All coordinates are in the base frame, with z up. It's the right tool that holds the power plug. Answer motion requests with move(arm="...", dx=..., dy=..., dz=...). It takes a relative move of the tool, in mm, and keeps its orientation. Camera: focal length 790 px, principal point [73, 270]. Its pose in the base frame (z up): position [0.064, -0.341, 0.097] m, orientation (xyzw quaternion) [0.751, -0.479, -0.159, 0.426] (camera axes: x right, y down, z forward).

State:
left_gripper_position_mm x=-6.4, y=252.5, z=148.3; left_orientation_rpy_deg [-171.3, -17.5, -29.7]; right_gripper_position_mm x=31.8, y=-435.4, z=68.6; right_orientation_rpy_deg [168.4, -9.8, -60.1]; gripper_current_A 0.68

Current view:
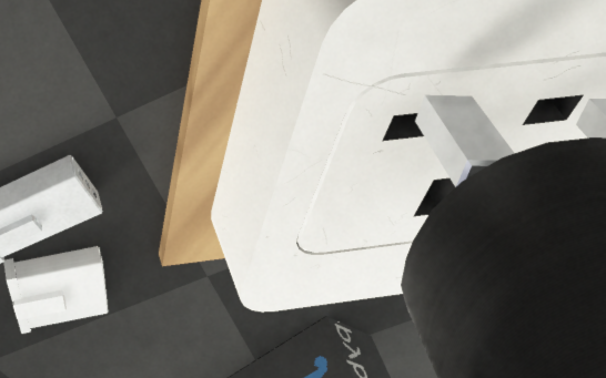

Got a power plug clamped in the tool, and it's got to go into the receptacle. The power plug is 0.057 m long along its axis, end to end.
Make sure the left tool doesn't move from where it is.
move(arm="left", dx=0.0, dy=0.0, dz=0.0)
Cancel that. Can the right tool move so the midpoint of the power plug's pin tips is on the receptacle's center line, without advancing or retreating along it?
move(arm="right", dx=-5.5, dy=-2.8, dz=0.0)
